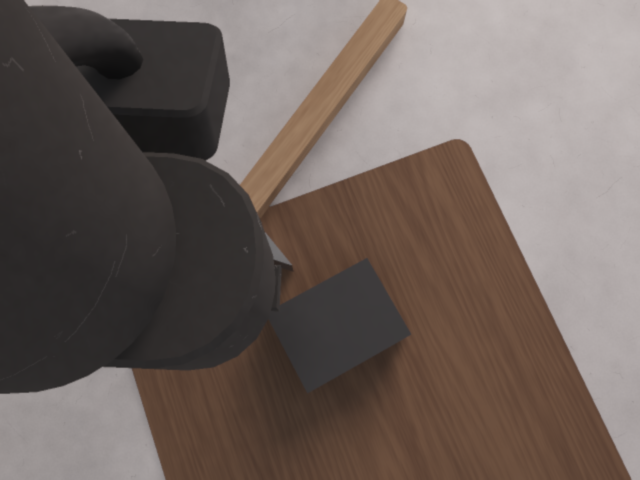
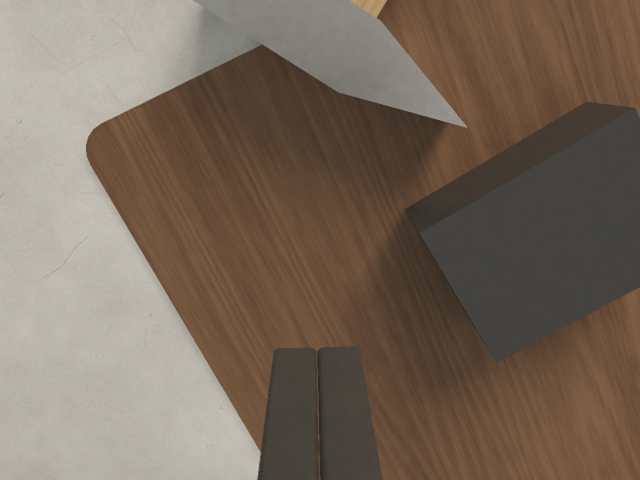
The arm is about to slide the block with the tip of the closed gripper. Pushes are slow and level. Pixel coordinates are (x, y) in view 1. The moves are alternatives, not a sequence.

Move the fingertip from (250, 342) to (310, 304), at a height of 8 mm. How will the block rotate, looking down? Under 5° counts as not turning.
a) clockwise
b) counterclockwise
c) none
a

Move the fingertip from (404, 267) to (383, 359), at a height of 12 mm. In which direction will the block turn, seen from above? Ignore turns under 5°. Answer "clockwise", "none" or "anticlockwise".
clockwise

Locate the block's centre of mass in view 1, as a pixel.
(337, 325)

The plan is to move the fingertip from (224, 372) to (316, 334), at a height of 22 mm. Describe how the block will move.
It slides along with almost no turn.

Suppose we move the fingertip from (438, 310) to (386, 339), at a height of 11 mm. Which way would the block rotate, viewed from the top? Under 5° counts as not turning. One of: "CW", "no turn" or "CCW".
CW
